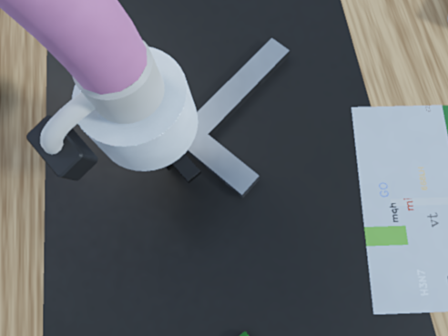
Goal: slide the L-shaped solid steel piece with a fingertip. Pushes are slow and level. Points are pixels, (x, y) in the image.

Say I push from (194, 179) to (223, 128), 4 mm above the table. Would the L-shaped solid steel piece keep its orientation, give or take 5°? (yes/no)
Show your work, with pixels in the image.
In the image, it goes mostly up.
The center of mass is at (231, 115).
The push's line passes through the center of mass.
Pushing up, through the center of mass, slides it with almost no turn.
Answer: yes
